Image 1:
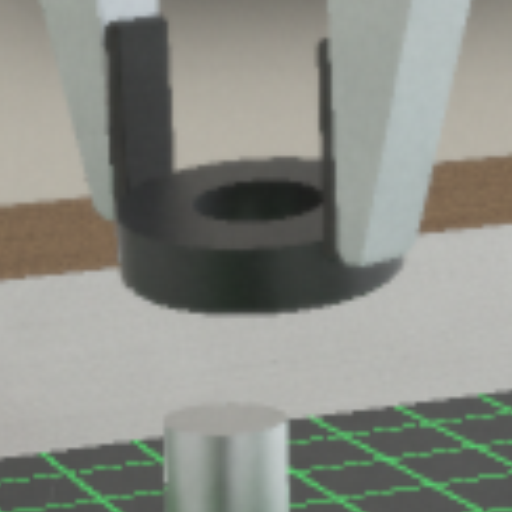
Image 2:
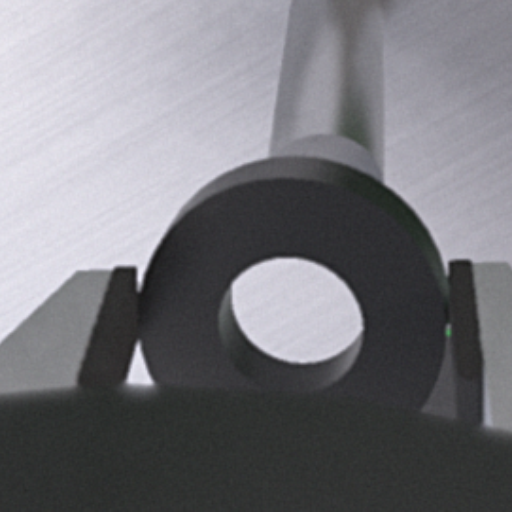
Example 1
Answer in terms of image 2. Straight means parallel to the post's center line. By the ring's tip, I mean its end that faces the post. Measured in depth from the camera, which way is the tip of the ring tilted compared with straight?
Away from the camera
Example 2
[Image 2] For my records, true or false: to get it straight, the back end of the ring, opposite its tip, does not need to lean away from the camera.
False
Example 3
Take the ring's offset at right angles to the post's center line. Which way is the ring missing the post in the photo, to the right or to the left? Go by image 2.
It's missing it to the left.
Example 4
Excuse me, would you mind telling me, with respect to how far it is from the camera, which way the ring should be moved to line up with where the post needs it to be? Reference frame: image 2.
Nearer the camera
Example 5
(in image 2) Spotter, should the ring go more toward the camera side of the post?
Yes
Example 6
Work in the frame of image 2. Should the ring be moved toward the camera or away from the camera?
toward the camera
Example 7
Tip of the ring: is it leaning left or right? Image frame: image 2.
Right.
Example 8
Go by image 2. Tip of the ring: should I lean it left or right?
Left.
